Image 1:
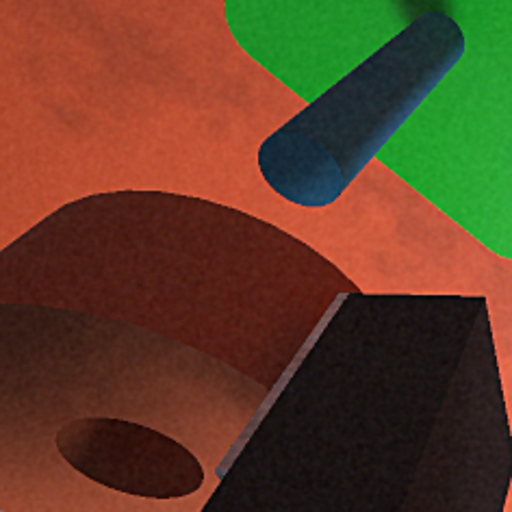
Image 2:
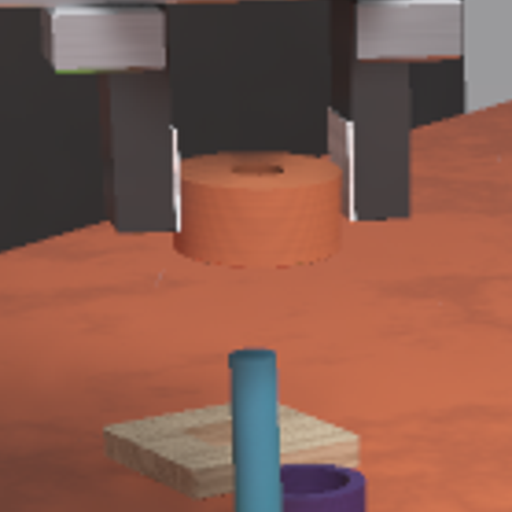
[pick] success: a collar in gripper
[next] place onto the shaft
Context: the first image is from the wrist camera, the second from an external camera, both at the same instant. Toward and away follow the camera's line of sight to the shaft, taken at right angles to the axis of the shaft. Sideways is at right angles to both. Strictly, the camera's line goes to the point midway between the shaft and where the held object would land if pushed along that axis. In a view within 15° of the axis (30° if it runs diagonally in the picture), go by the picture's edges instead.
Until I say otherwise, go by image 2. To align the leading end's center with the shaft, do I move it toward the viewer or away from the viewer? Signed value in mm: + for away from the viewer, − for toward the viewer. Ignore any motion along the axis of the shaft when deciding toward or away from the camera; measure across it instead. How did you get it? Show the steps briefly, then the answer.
Image 2: leading end at (257, 246), shaft at (252, 353)
Image 1: leading end at (224, 337), shaft at (300, 171)
Let g be the gap along the axis, d the offset away from image 2's camera, and s the offset to the right in image 2
s ≈ 1.8 mm
In image 2 it looks 23.0 mm out along the axis: 0.97 g + 0.24 d = 23.0
In image 1 it looks 18.9 mm out along the axis: 0.61 g - 0.59 d - 0.54 s = 18.9
Solving: g = 25.5 mm, d = -7.3 mm
Answer: 7.3
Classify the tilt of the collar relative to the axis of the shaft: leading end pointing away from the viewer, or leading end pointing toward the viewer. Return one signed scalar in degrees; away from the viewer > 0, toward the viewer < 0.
3
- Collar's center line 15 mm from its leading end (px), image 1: (143, 445)
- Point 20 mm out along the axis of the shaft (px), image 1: (218, 249)
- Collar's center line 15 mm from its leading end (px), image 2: (257, 178)
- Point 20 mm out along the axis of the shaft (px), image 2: (249, 265)
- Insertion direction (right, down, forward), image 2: [0.00, 0.95, 0.31]
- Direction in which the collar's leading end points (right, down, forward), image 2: [-0.03, 0.93, 0.35]
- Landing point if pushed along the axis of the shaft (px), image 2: (261, 361)
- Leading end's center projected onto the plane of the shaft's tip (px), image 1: (323, 222)
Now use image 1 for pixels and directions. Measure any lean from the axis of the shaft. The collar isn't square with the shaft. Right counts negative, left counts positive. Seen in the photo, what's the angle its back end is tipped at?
-3°
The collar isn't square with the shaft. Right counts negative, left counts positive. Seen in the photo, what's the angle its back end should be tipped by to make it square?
3°
